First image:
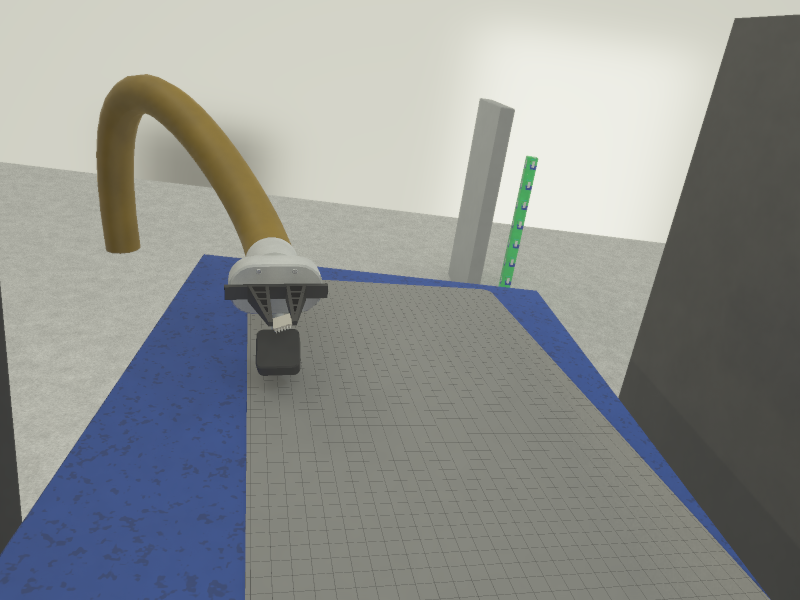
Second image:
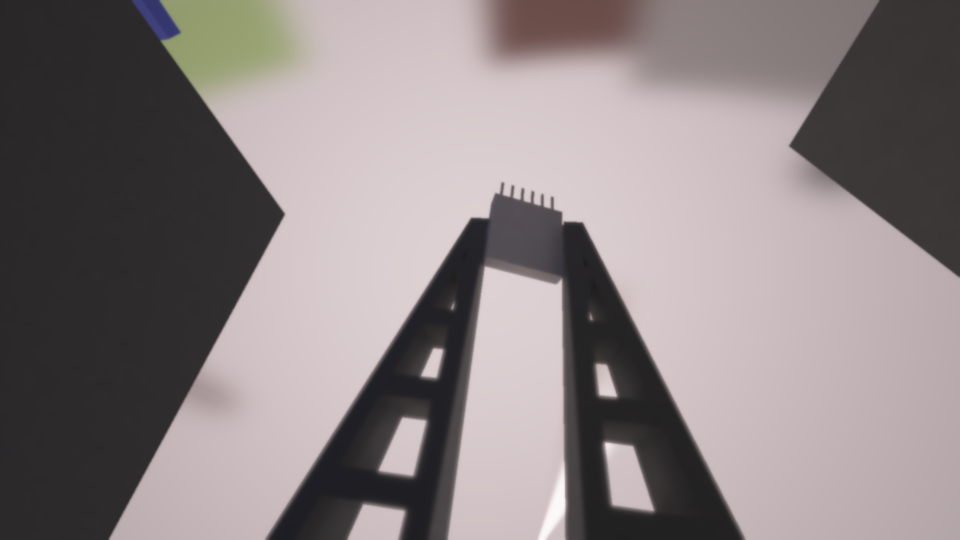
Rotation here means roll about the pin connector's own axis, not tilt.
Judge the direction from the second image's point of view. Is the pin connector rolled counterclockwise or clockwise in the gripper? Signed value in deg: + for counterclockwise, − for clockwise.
-17.9
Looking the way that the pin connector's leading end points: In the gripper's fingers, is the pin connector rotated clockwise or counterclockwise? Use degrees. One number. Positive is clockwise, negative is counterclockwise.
17.9
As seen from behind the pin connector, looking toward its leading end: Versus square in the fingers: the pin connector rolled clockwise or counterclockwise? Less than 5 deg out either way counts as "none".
Clockwise
